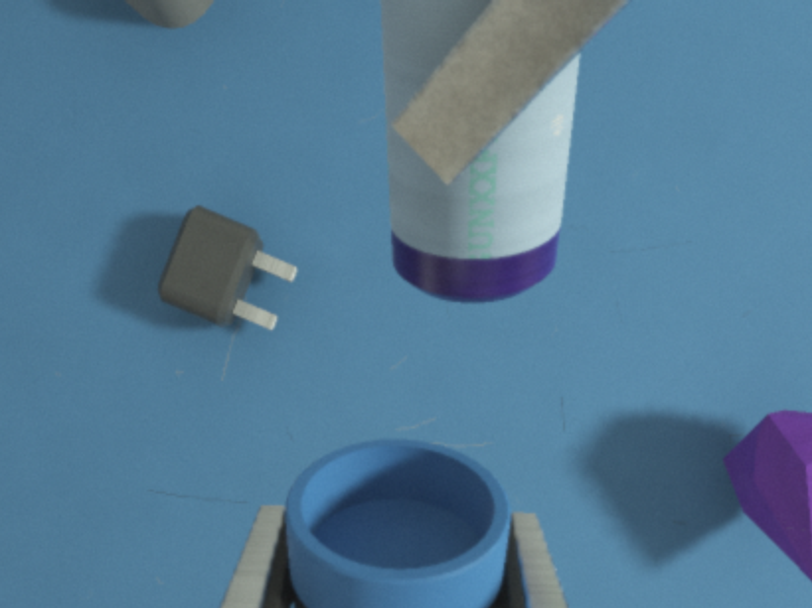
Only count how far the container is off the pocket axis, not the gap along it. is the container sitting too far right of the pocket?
yes
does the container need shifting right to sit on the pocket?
no
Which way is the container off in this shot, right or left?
It's off to the right.
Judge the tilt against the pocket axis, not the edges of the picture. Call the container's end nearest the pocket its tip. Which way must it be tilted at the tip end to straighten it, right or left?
left
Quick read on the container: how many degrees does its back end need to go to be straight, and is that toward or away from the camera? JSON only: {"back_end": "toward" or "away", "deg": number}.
{"back_end": "away", "deg": 6}
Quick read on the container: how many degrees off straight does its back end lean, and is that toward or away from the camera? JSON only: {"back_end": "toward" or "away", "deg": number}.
{"back_end": "toward", "deg": 6}
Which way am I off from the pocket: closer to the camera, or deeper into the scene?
Deeper into the scene.
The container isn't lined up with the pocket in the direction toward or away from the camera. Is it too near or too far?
Too far
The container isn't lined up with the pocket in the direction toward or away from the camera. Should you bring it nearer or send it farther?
Nearer
